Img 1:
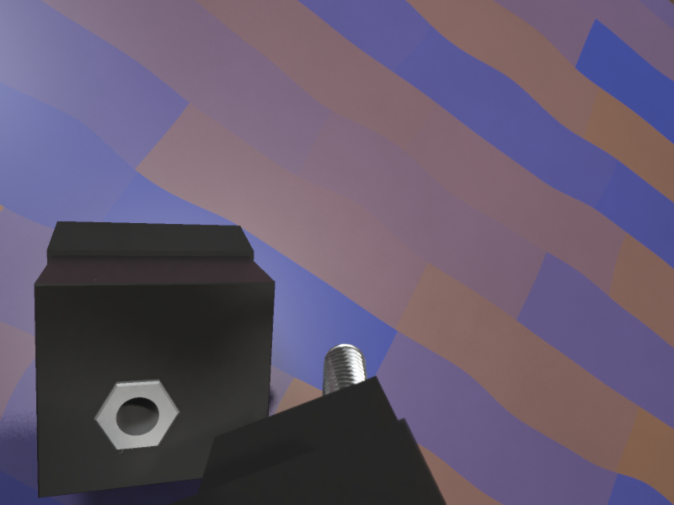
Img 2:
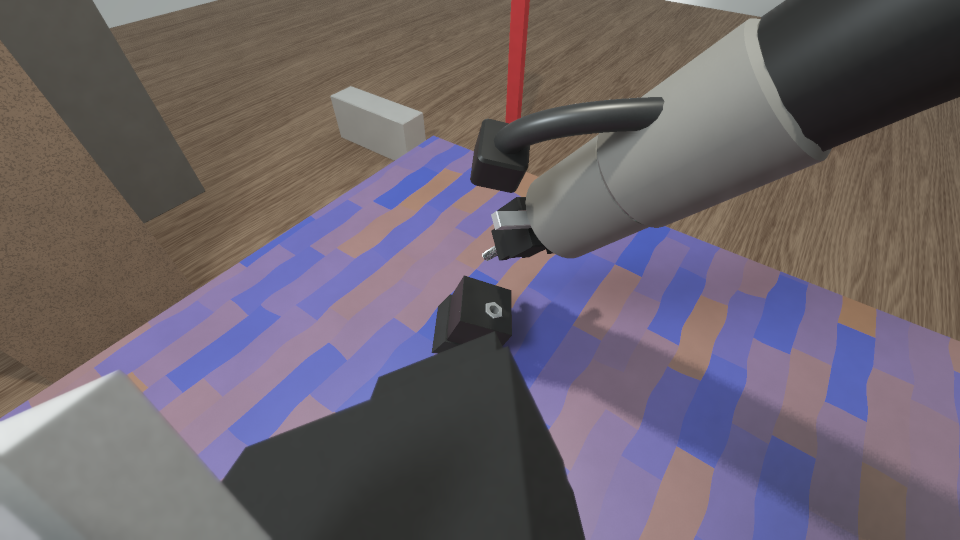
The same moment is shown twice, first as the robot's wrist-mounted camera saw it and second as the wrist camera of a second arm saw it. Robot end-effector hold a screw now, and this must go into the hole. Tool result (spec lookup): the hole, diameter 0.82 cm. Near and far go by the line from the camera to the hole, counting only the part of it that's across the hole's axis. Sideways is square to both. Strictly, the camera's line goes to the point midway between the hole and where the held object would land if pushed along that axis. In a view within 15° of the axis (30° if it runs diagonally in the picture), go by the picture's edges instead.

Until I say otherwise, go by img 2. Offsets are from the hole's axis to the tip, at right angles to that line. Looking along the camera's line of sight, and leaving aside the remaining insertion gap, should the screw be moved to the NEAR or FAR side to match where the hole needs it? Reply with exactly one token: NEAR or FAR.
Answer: NEAR

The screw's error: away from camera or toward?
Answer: Away from the camera.

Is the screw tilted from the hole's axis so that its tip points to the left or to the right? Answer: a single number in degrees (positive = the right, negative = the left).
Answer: -18

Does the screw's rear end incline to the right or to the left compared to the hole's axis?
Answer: right

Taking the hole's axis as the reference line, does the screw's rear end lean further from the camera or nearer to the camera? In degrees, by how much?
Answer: nearer, 12 degrees

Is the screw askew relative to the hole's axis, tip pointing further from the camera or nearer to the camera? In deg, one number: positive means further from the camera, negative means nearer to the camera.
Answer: 12

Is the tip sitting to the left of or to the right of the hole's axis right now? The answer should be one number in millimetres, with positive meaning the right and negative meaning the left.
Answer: -29.7

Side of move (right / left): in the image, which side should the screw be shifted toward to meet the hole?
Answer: Right

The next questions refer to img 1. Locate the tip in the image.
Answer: (344, 361)

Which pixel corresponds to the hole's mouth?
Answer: (137, 416)

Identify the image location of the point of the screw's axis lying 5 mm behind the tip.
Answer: (344, 375)

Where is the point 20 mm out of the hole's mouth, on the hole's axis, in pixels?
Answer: (139, 468)

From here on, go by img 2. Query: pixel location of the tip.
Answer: (486, 256)

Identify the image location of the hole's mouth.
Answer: (494, 309)

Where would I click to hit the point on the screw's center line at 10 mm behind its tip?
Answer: (493, 252)

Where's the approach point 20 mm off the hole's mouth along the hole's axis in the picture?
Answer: (505, 295)

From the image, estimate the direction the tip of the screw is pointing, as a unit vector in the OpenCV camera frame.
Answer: [-0.53, 0.28, 0.80]

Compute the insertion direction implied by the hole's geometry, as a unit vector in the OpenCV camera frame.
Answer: [-0.40, 0.61, 0.69]

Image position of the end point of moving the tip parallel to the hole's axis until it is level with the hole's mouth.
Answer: (477, 269)

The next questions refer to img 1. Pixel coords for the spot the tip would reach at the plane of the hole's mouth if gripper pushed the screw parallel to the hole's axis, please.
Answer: (317, 332)
